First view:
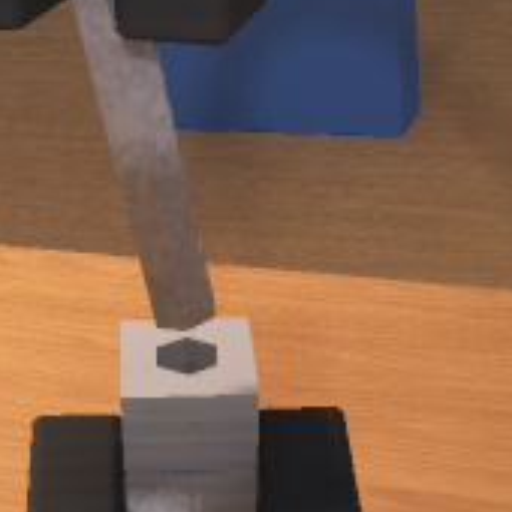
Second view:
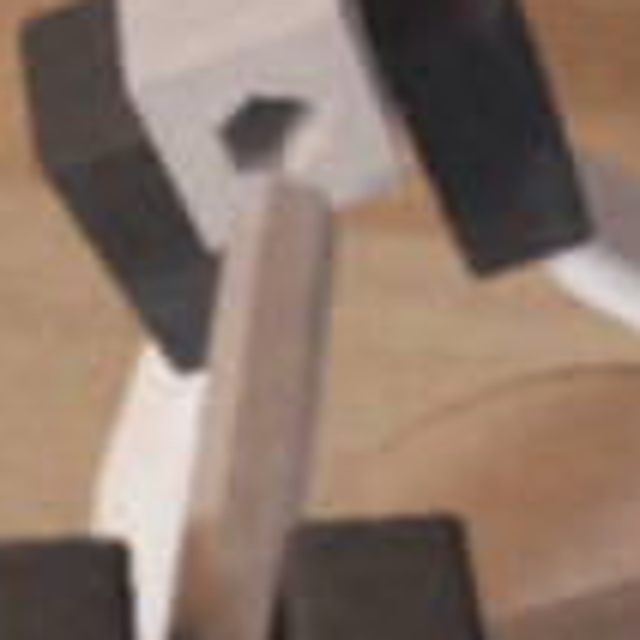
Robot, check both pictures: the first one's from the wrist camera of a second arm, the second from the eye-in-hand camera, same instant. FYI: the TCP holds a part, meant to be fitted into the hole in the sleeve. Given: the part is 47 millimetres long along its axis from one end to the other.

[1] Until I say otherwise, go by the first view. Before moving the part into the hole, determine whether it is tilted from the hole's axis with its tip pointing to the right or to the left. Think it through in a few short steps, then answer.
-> Tip at (186, 316)
30 mm back along its center line: (115, 21)
If it were straight, that would be at (182, 17)
The difference has a component of 67.7 px to the left
At about 11.52 px/mm, that's 67.7 / 11.52 = 5.9 mm
Its back end leans asin(5.9 / 30) = 11° that way, so its tip points to the right
So: Right
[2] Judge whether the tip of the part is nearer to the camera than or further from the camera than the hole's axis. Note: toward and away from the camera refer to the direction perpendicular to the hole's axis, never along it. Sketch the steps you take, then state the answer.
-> The first view: tip at (186, 316), hole at (187, 355)
The second view: tip at (287, 212), hole at (271, 136)
Let g be the gap along the axis, d the offset away from the first view's camera, and s the offset to the right in the first view
s ≈ 0.0 mm
In the first view it looks 3.9 mm out along the axis: 0.84 g + 0.54 d = 3.9
In the second view it looks 4.8 mm out along the axis: 0.64 g - 0.76 d - 0.14 s = 4.8
Solving: g = 5.6 mm, d = -1.6 mm
So: Nearer
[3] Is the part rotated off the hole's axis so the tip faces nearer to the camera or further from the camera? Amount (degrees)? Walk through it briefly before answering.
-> If it were straight, the part would be seen about 59° from end-on
It's seen about 62° from end-on
Its back end leans 62 - 59 = 3° further from the camera, so its tip points nearer to the camera
So: Nearer, 3 degrees
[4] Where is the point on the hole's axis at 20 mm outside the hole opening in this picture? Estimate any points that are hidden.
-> (185, 177)
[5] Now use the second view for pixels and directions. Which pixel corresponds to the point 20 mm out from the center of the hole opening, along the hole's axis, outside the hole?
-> (305, 356)
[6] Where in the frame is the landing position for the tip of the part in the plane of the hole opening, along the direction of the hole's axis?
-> (278, 154)
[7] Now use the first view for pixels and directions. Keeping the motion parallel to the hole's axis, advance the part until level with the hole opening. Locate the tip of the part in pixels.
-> (187, 363)
